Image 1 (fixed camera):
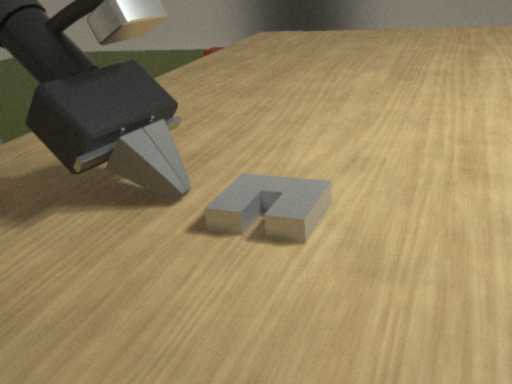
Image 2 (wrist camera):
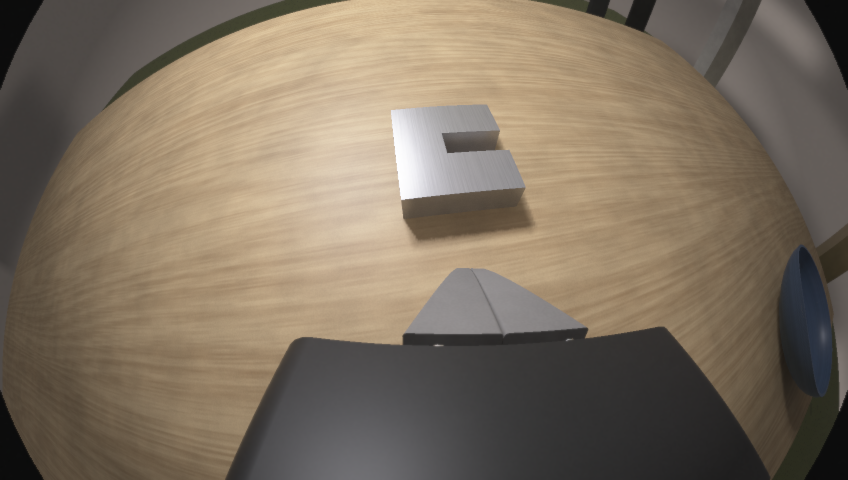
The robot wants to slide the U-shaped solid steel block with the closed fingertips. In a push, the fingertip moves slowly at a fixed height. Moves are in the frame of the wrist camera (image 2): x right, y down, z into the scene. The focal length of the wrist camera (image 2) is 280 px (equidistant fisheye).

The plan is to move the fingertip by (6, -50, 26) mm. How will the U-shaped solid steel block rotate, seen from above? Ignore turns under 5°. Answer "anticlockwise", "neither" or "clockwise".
anticlockwise

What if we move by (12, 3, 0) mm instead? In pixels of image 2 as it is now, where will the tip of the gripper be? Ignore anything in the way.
(494, 283)
